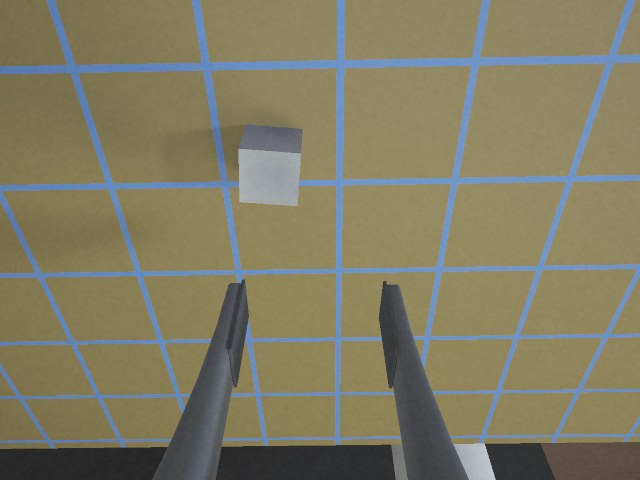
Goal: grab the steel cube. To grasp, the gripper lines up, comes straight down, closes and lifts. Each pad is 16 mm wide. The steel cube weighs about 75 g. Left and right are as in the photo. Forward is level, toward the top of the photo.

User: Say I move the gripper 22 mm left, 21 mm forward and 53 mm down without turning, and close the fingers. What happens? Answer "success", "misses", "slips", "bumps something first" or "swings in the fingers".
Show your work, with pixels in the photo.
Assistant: Open fingertips: (201, 161) and (312, 162)
Their height above the table: 7 mm
Way in: clear.
The fingers overlap it by 15 mm from their tips.
Width at the pads: 20 mm
Once gripped, the pads press on it head-on.
Weight: about 75 g
Center of mass: (271, 164), 1 mm horizontally from the middle of where it's gripped
The pads can hold that.
Answer: success

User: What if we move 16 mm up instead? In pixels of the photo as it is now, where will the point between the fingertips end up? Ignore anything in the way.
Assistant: (313, 336)
